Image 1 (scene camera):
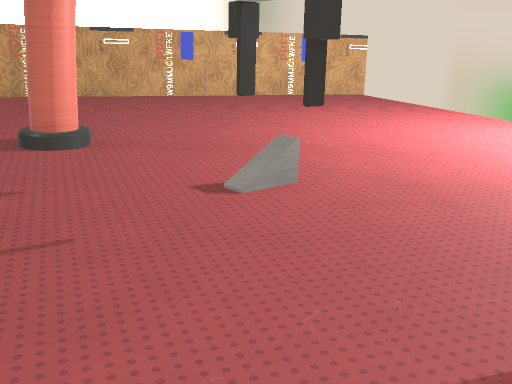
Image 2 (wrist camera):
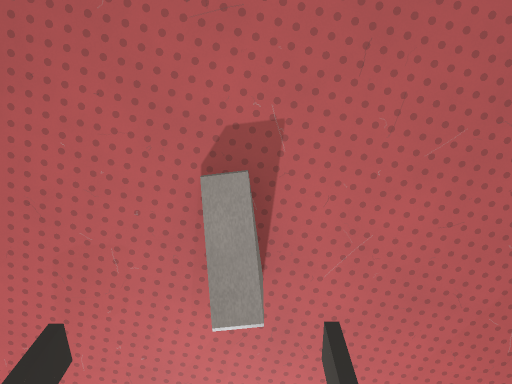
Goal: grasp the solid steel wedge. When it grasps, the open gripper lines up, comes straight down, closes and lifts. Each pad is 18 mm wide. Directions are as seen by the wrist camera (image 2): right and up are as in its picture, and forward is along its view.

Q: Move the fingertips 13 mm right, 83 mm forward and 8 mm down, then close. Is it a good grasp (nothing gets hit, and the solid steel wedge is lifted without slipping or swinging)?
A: No

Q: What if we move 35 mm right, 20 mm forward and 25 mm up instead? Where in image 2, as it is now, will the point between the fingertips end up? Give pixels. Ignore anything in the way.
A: (279, 265)
